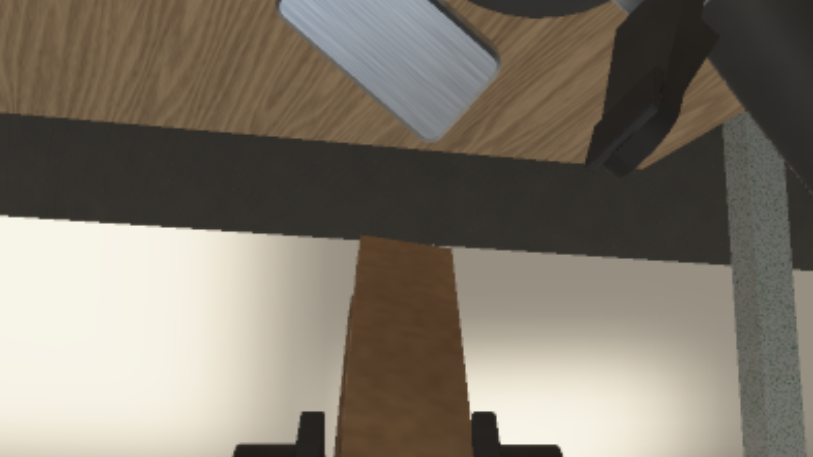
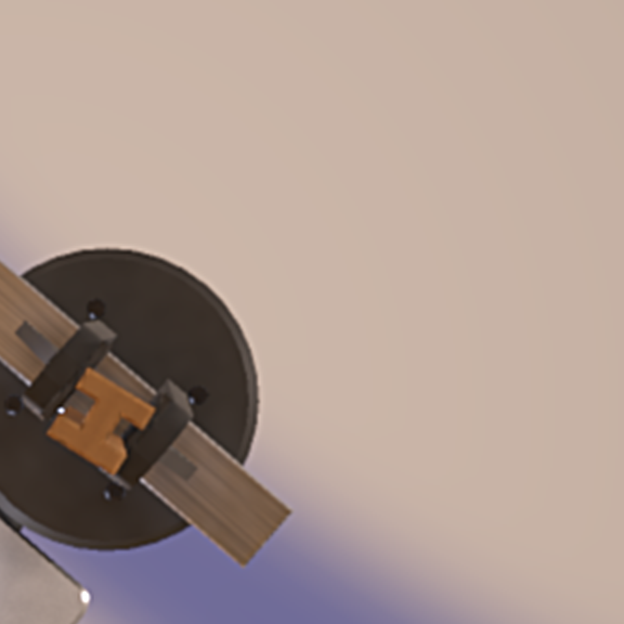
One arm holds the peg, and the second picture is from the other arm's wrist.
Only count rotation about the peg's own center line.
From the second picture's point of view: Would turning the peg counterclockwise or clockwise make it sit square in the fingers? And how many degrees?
Clockwise, 9°
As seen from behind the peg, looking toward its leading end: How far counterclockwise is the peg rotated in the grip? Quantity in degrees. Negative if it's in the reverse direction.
-9
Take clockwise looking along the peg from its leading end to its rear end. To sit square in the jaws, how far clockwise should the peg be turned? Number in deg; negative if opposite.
9
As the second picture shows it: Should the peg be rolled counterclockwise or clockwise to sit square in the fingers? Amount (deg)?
Clockwise, 9°
